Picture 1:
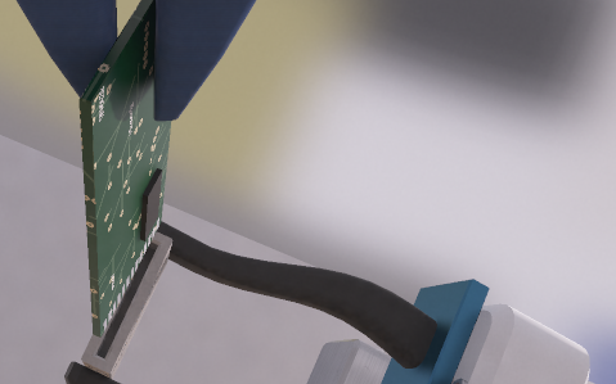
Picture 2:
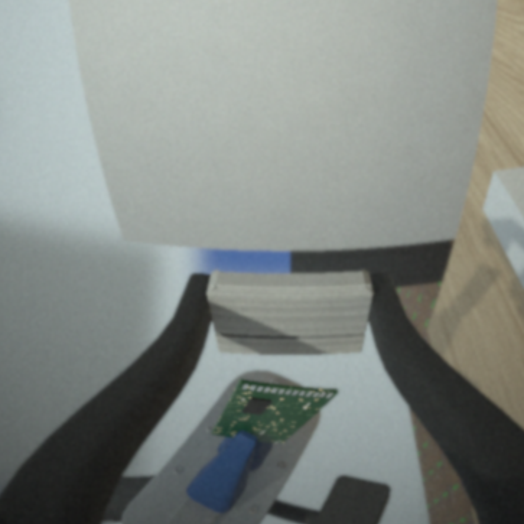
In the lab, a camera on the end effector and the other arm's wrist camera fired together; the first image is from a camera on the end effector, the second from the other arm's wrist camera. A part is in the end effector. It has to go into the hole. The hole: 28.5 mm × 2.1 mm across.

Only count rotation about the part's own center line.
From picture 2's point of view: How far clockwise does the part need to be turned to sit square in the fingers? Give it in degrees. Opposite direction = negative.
25

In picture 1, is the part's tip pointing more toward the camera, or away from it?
away

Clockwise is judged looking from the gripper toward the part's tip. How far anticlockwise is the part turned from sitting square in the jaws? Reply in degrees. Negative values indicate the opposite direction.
-25

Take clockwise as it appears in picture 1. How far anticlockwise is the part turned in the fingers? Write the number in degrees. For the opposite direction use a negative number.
-25

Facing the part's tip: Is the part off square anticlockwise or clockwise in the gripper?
anticlockwise
